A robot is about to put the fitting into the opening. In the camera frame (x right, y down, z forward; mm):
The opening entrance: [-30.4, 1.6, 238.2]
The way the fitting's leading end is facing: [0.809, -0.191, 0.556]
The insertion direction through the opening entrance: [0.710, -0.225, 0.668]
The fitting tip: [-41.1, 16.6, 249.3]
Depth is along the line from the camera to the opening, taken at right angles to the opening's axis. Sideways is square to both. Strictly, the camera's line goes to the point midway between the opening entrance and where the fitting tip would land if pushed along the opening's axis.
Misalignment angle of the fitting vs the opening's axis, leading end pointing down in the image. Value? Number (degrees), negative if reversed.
+4

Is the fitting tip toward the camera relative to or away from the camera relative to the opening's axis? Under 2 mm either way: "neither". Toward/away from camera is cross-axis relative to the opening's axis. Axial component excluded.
Away

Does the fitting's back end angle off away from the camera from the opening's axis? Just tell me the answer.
Yes

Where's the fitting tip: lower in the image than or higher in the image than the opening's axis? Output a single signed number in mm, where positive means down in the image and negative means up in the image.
+11
